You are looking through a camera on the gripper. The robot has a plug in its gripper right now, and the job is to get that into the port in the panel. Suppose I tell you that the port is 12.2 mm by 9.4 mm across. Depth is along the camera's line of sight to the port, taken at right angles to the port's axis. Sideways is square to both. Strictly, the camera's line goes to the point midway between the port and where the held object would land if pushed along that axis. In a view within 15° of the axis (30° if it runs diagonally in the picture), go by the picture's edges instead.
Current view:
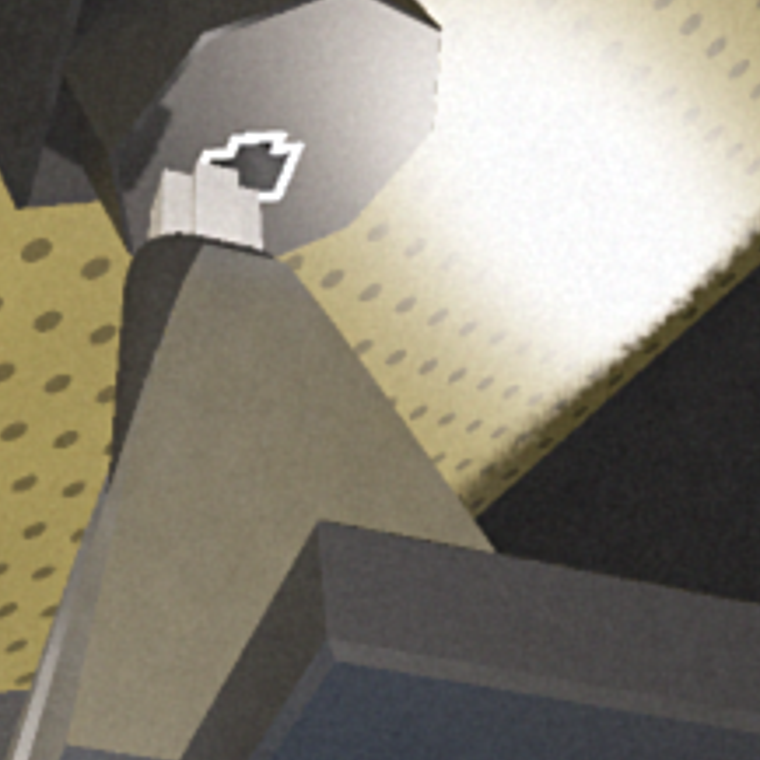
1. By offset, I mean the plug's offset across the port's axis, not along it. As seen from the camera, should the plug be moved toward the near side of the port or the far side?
far
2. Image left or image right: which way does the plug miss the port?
Image left
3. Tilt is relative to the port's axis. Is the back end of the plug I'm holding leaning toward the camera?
Yes.
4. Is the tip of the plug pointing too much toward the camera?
No
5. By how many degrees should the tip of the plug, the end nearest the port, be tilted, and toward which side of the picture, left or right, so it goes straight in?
18° to the left
